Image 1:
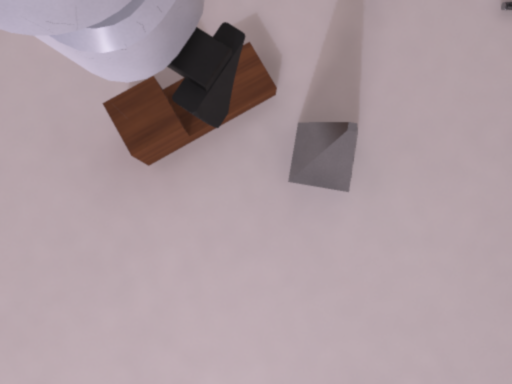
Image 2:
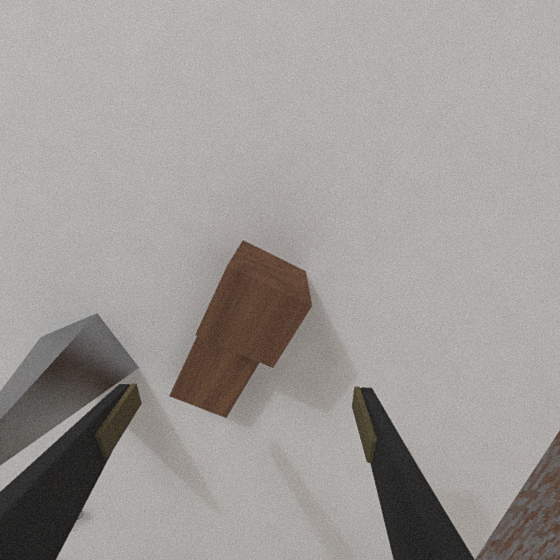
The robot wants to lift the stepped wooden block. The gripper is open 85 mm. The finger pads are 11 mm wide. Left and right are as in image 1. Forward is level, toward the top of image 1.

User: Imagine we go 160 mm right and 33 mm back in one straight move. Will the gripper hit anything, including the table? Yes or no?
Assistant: Yes
